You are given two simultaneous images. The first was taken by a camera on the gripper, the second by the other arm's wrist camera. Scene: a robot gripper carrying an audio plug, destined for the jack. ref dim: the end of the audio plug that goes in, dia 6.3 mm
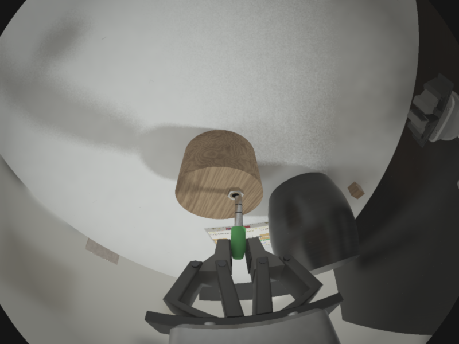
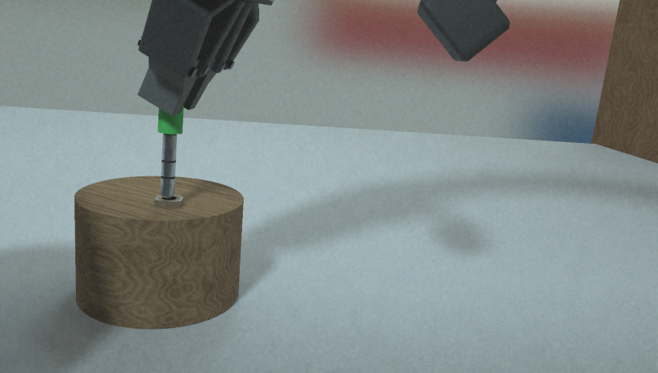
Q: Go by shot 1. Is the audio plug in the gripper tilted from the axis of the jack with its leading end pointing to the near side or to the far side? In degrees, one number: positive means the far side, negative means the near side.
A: 0

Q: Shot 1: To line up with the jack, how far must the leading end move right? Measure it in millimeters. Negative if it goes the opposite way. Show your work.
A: Leading end at [238, 196], jack at [235, 195]
Gap along the axis ≈ 1.2 mm
Pushed straight in, it lands at [238, 195]
Its miss has a component of 2.8 px right
Scale that way ≈ 1.18 px/mm
Offset = 2.8 / 1.18 = 2.4 mm
Answer: -2.4

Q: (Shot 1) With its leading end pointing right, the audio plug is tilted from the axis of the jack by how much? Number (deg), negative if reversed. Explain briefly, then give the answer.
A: Leading end at [238, 196]
50 mm back along its center line: [238, 254]
If it were straight, that would be at [242, 254]
The difference has a component of 4.8 px left
At about 1.46 px/mm, that's 4.8 / 1.46 = 3.3 mm
Its tail end leans asin(3.3 / 50) = 4° that way, so its leading end points right
Answer: 4
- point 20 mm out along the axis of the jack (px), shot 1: [237, 216]
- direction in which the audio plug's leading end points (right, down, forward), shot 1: [0.04, -0.71, 0.71]
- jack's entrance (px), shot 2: [169, 198]
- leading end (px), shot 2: [167, 196]
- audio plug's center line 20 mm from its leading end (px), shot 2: [169, 154]
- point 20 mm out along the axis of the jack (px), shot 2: [170, 156]
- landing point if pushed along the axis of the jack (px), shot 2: [167, 199]
